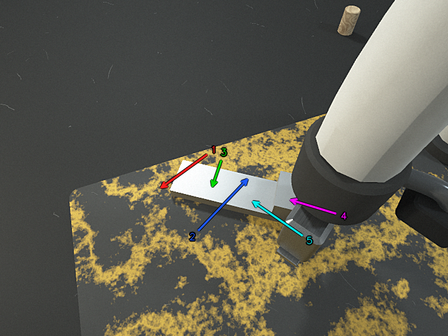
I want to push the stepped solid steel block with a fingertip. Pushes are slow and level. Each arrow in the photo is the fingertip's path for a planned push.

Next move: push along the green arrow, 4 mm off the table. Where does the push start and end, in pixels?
From (221, 160) to (212, 186)

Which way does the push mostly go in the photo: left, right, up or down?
down

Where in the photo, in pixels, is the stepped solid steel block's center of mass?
(250, 192)

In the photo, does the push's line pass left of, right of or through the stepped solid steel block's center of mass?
Left of it

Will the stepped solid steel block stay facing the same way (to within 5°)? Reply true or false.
false
